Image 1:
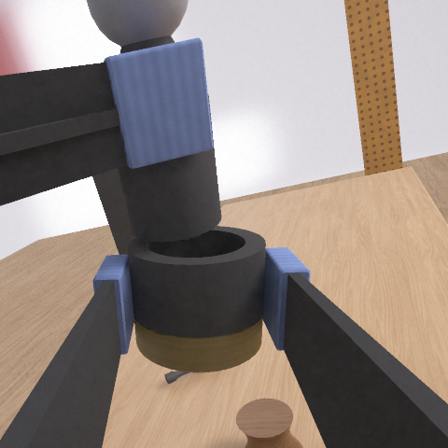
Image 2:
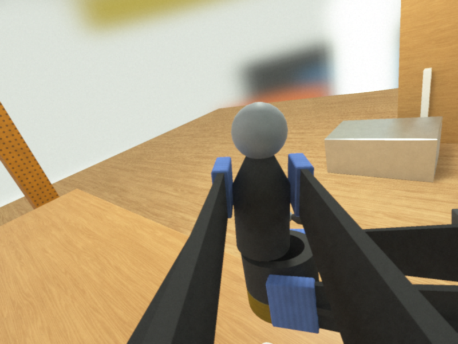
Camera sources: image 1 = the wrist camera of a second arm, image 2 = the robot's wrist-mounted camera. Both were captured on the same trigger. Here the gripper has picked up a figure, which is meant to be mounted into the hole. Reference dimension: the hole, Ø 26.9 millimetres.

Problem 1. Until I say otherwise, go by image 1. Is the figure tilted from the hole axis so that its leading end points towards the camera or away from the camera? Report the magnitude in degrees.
8° away
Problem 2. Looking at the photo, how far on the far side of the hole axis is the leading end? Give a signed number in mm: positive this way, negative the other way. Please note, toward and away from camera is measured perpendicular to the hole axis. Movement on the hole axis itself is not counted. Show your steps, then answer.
Image 1: leading end at (176, 224), hole at (195, 242)
Image 2: leading end at (262, 243), hole at (277, 246)
Let g be the gap along the axis, d the offset away from image 1's camera, and s the offset to the right in image 1
s ≈ -5.2 mm
In image 1 it looks 5.3 mm out along the axis: 0.96 g + 0.28 d + 0.01 s = 5.3
In image 2 it looks -6.8 mm across the axis (right is positive): -0.97 d + 0.25 s = -6.8
Solving: g = 3.9 mm, d = 5.7 mm
Final answer: +5.7
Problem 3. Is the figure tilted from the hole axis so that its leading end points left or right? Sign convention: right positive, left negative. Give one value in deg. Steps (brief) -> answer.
Leading end at (176, 224)
50 mm back along its center line: (142, 19)
If it were straight, that would be at (167, 20)
The difference has a component of 23.5 px left
At about 4.29 px/mm, that's 23.5 / 4.29 = 5.5 mm
Its tail end leans asin(5.5 / 50) = 6° that way, so its leading end points right
Final answer: +6
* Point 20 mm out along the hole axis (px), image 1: (193, 167)
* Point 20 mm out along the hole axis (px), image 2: (272, 208)
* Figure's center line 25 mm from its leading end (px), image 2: (261, 198)
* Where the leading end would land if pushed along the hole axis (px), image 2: (263, 250)
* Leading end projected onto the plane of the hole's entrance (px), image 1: (176, 237)
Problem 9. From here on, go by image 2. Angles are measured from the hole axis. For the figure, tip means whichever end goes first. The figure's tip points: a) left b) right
a
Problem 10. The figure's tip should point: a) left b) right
b
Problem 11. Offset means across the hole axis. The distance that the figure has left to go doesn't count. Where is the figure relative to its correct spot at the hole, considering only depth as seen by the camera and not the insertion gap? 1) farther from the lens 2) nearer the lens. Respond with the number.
2
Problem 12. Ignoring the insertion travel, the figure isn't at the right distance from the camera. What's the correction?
Move it farther from the camera.
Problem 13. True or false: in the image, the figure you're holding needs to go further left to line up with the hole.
False
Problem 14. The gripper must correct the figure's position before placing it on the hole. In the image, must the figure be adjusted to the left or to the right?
To the right
